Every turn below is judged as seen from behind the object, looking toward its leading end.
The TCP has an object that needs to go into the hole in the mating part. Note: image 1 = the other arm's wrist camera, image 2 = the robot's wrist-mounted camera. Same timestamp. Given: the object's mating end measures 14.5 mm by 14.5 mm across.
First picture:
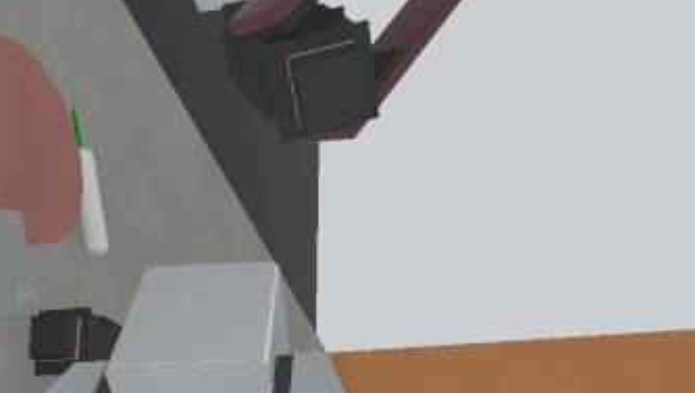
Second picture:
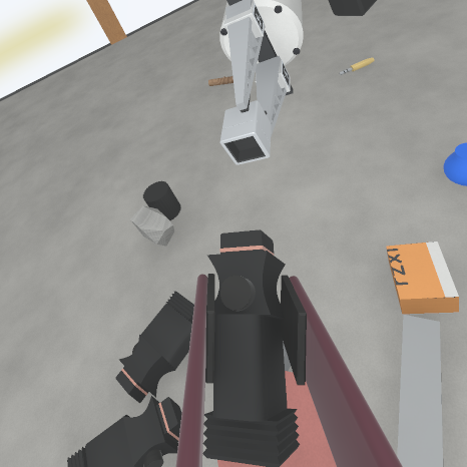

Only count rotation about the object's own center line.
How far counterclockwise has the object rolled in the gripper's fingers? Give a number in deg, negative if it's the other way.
+23
